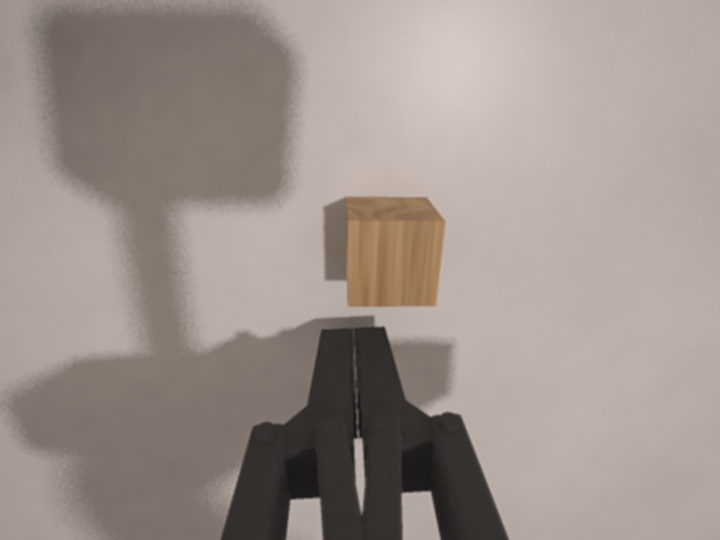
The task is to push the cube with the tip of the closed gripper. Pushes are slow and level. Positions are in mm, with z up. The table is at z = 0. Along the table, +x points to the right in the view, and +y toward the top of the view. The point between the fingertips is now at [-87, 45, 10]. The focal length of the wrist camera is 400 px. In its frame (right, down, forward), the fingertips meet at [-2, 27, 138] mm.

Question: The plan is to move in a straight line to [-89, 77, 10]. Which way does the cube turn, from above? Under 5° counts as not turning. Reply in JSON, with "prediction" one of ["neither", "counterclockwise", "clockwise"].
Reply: {"prediction": "clockwise"}
